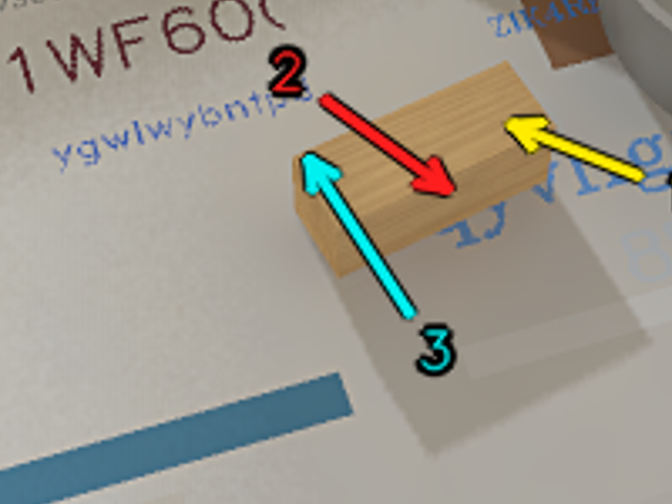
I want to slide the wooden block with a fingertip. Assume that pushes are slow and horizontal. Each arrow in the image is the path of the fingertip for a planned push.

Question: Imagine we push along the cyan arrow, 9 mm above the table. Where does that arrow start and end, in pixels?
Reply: From (409, 313) to (309, 159)

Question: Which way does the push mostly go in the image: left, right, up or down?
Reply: up

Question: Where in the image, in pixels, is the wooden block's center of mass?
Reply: (423, 168)

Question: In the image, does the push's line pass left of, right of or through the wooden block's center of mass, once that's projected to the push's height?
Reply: Left of it

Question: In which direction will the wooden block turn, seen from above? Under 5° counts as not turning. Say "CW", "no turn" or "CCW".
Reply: CW
